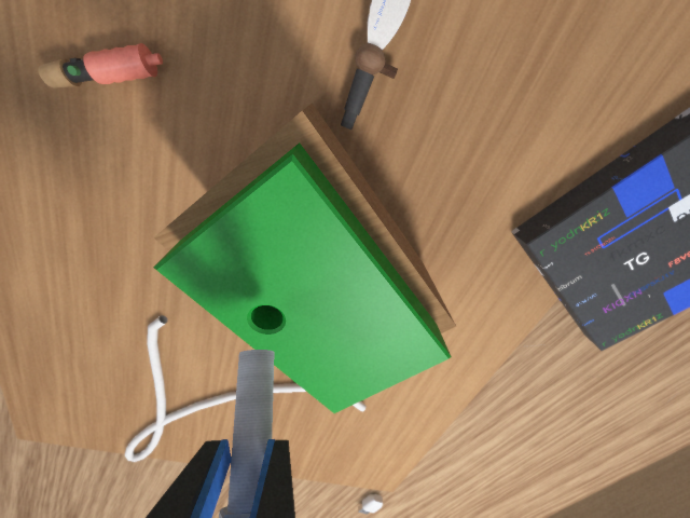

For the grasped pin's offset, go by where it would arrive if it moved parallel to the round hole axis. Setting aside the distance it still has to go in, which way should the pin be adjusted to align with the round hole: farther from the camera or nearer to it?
Farther

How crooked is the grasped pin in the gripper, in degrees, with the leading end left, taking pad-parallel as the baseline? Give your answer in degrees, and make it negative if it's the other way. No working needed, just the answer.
3.6

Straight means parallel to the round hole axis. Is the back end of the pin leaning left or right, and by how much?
Right, 12.9°

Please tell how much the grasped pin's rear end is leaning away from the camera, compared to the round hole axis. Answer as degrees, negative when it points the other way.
31.8

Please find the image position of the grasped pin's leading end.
(257,352)

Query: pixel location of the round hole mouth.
(266,320)

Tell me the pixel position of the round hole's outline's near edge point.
(269,307)

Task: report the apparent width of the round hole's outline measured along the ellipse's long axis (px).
33

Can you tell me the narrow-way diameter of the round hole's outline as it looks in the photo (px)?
24

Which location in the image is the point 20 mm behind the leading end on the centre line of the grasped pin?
(252,434)

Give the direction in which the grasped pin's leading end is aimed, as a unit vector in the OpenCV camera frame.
[-0.07, -0.89, 0.44]

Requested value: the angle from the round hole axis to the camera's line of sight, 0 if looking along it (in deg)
42.3

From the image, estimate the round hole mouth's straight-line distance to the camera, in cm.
10.6 cm

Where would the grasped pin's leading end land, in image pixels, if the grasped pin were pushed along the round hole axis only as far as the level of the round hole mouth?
(267,313)

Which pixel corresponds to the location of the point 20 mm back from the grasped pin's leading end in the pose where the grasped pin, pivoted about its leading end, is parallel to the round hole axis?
(238,420)

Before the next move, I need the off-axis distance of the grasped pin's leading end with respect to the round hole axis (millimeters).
2.8
